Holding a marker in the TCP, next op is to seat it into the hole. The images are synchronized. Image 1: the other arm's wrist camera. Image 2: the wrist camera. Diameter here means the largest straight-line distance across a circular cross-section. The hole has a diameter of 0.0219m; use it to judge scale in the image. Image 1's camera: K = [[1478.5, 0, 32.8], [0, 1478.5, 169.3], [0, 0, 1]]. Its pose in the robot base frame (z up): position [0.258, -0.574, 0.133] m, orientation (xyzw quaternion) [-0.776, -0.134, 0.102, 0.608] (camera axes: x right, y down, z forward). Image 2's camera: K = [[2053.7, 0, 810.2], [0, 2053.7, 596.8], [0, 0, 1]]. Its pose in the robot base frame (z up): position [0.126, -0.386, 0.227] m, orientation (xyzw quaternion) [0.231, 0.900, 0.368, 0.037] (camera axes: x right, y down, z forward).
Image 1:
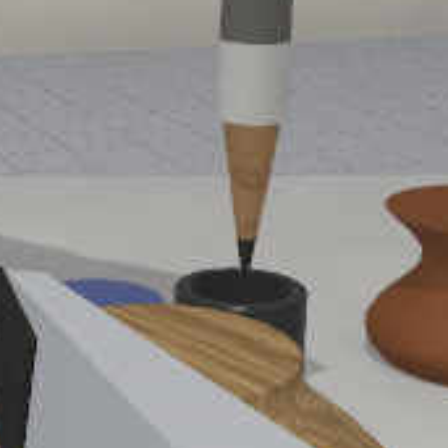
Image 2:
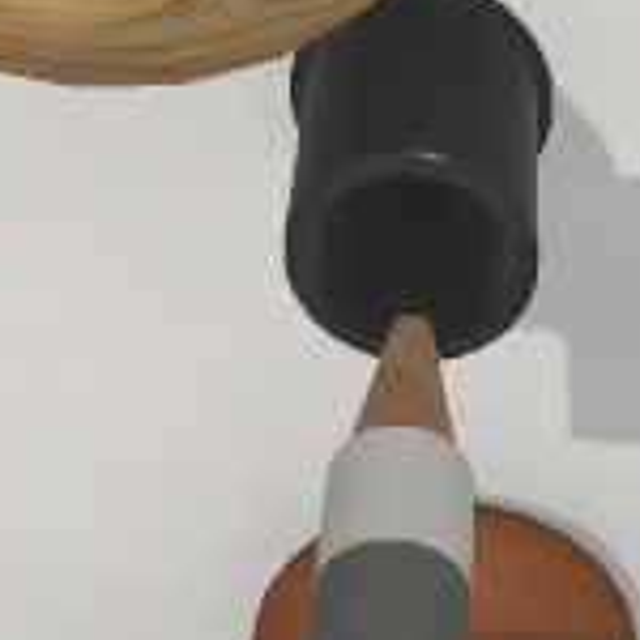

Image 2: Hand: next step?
It's lined up and straight, so slide it straight in.

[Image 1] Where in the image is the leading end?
(244, 274)

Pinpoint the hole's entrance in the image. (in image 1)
(240, 287)

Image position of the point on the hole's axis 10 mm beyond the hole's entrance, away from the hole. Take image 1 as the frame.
(242, 240)

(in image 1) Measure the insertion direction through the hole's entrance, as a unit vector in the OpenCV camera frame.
[0.00, 0.97, 0.24]

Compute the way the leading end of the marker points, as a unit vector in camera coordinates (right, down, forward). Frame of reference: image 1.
[-0.01, 0.97, 0.24]

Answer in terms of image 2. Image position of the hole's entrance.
(411, 263)

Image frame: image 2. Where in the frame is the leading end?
(414, 286)

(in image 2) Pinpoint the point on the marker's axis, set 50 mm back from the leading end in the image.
(392, 602)

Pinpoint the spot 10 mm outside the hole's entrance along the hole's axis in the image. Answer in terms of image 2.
(408, 317)

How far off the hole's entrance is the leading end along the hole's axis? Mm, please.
2 mm

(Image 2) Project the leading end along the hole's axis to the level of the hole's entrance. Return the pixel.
(415, 274)

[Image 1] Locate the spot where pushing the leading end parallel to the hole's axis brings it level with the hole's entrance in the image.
(244, 285)
